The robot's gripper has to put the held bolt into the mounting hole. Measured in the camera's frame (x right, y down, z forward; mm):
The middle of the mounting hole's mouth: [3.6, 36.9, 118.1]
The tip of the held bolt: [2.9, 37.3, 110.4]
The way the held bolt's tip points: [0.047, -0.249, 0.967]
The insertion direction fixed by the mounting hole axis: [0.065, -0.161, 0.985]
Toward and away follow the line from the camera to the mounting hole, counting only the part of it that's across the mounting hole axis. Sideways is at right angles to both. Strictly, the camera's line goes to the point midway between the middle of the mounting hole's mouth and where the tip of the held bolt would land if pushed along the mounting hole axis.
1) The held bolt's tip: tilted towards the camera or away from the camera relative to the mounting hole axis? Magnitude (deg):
Towards, 5°
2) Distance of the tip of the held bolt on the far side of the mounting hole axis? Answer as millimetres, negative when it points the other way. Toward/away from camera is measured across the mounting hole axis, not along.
-1
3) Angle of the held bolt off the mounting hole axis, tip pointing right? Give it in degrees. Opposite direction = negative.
-1
